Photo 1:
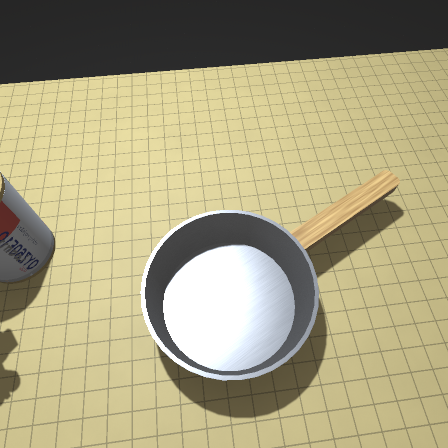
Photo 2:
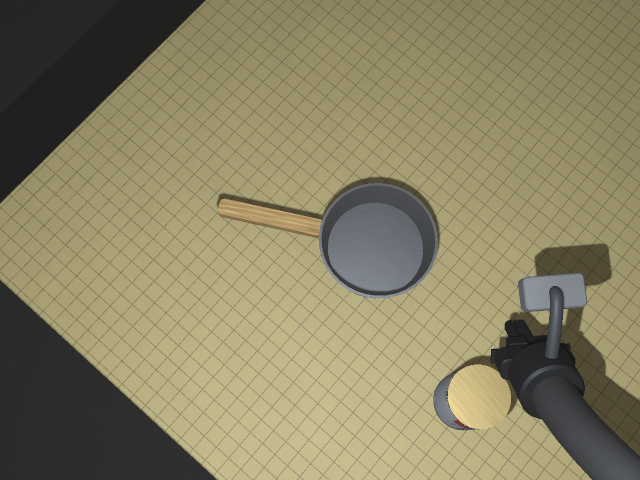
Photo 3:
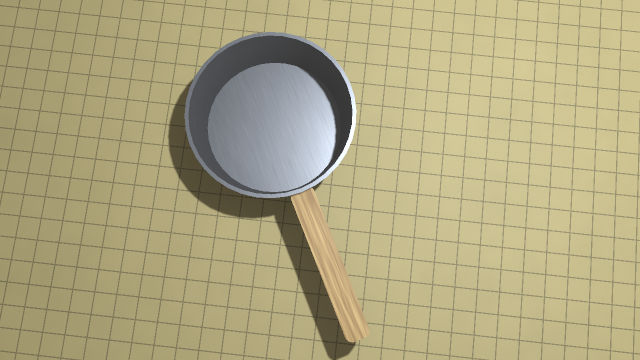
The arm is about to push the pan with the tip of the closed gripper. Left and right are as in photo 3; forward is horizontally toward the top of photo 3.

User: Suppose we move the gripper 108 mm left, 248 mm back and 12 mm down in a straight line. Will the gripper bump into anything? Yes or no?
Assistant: No
